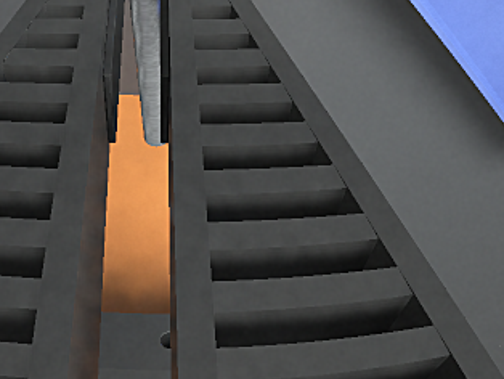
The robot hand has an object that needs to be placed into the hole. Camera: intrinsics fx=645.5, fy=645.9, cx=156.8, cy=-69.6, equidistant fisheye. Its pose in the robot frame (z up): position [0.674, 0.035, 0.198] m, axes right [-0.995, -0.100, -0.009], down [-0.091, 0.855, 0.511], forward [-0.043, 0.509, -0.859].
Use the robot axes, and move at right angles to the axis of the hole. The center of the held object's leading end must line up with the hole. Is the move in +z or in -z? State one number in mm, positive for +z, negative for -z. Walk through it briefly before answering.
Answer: Move right ≈ 6.3 mm, along [-1.00, -0.07, 0.07]
Move away from the camera ≈ -3.8 mm, along [-0.07, 0.00, -1.00]
z: 6.3 × 0.07 + -3.8 × -1.0 = 4.2 mm
Answer: 4.2
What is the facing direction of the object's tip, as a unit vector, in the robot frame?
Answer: [-0.16, 0.99, 0.00]
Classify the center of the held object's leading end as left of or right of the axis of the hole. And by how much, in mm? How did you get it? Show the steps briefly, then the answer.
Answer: Tip at [157, 139], hole at [169, 340]
Gap along the axis ≈ 83.3 mm
Pushed straight in, it lands at [147, 326]
Its miss has a component of 23.0 px left
Scale that way ≈ 3.64 px/mm
Offset = 23.0 / 3.64 = 6.3 mm
Answer: 6.3 mm left
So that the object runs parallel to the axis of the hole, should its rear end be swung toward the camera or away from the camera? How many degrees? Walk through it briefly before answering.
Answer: Tip at [157, 139]
20 mm back along its center line: [150, 58]
If it were straight, that would be at [161, 58]
The difference has a component of 0.8 px toward the camera
At about 4.15 px/mm, that's 0.8 / 4.15 = 0.2 mm
Its rear end leans asin(0.2 / 20) = 1° that way, so its tip points away from the camera
Answer: 1 degree away
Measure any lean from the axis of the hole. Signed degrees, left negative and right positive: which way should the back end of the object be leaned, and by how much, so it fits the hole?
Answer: +5°
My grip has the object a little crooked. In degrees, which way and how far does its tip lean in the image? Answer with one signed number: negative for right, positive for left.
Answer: -5°
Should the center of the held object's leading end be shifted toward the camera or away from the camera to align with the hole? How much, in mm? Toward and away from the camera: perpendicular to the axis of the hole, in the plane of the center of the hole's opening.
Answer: 3.8 mm toward
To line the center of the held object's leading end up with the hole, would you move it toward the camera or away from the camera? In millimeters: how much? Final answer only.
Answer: 3.8 mm toward
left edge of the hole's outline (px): [160, 339]
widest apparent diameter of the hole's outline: 19 px
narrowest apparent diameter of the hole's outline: 16 px
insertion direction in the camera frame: [-0.03, 0.86, 0.51]
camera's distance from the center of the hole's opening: 18.8 cm
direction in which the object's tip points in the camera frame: [0.06, 0.86, 0.51]
